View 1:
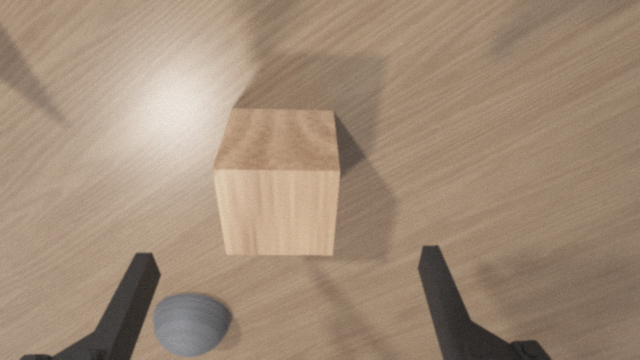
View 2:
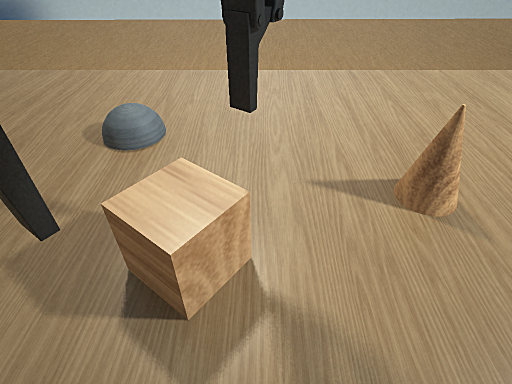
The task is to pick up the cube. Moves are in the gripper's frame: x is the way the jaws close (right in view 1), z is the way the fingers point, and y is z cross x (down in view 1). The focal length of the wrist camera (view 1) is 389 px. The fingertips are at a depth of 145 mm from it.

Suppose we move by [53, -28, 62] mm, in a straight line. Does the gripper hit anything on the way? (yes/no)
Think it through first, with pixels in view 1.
Path of the gripper's tip: [289, 260] to [407, 110]
Height above the table: 86 mm to 24 mm
After 48 mm, a finger hits the cube at [231, 186].
Answer: yes

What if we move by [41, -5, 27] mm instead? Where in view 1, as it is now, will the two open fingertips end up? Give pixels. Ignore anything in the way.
[270, 202] and [503, 197]

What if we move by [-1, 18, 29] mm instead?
[183, 239] and [396, 234]
